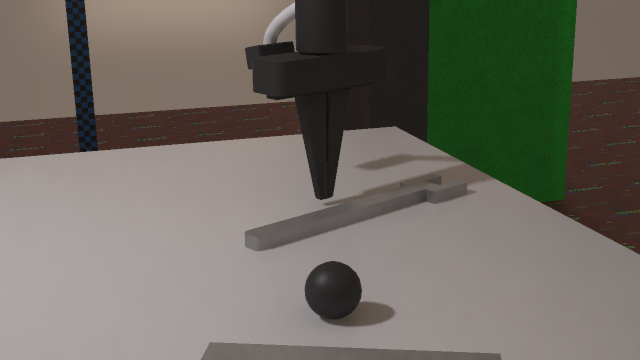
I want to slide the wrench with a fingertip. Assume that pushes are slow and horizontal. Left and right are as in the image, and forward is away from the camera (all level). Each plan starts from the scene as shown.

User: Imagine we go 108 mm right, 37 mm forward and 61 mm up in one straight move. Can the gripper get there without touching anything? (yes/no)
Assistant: yes

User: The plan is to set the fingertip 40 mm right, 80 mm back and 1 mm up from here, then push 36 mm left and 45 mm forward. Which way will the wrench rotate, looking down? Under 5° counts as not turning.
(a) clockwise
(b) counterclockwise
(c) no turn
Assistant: a

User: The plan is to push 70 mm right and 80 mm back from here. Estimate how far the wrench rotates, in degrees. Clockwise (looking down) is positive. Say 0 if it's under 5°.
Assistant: -26

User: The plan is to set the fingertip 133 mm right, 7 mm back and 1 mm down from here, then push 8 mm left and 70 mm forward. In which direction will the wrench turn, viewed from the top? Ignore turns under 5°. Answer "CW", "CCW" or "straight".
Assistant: CCW

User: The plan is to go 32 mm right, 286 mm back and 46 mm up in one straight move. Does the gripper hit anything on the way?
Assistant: No

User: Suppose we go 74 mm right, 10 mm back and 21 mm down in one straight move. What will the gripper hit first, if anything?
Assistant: The table

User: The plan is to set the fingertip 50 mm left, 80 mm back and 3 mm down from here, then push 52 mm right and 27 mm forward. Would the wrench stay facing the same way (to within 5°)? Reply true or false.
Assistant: true

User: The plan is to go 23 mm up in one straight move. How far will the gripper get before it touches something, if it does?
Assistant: All the way

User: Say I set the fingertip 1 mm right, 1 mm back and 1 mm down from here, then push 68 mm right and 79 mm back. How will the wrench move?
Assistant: It slides, and turns counterclockwise by about 25° (seen from above).

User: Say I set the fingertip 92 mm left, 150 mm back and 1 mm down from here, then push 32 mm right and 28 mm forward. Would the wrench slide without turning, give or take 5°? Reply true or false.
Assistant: true
